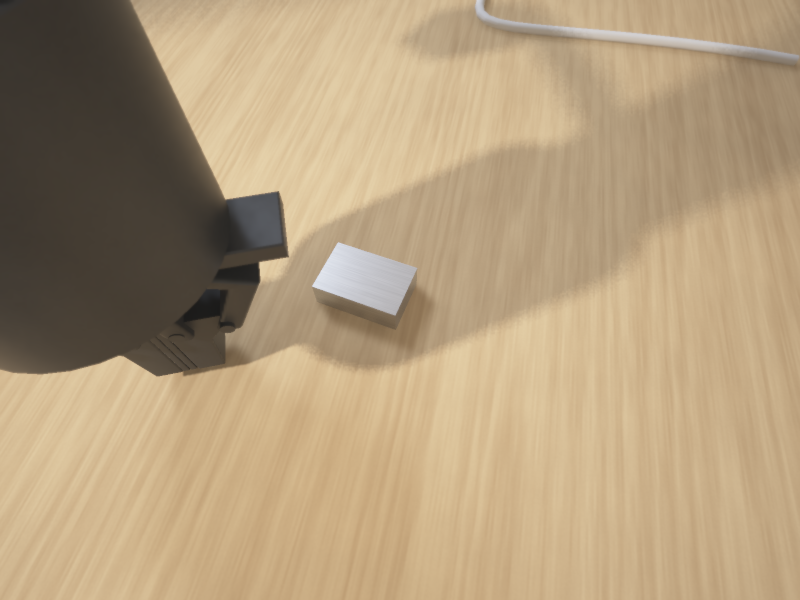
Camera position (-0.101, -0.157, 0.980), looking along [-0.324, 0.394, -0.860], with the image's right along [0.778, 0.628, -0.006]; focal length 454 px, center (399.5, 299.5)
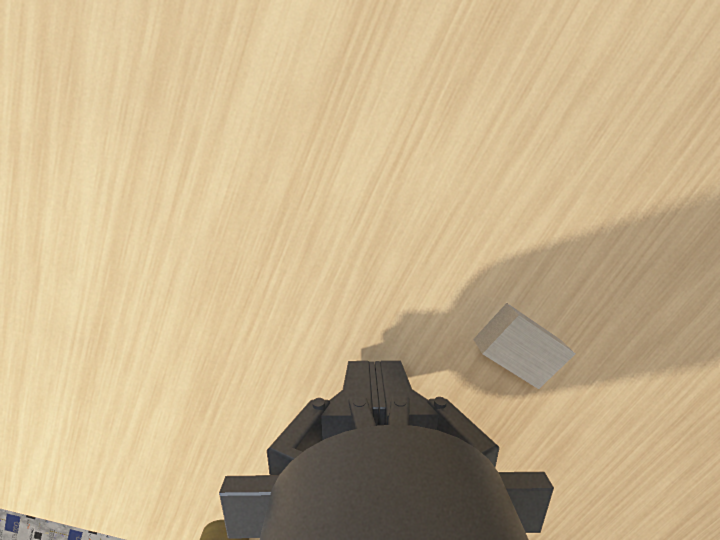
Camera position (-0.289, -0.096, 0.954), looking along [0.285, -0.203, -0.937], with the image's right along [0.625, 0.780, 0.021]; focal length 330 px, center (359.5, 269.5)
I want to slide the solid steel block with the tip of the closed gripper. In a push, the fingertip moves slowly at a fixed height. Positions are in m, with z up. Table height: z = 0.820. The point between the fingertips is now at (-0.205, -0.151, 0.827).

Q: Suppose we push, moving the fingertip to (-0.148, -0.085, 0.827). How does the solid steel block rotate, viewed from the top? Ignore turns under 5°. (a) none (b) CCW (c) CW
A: b

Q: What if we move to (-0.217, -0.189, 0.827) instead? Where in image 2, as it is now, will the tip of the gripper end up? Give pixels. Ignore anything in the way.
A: (296, 401)

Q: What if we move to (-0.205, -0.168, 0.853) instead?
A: (344, 439)
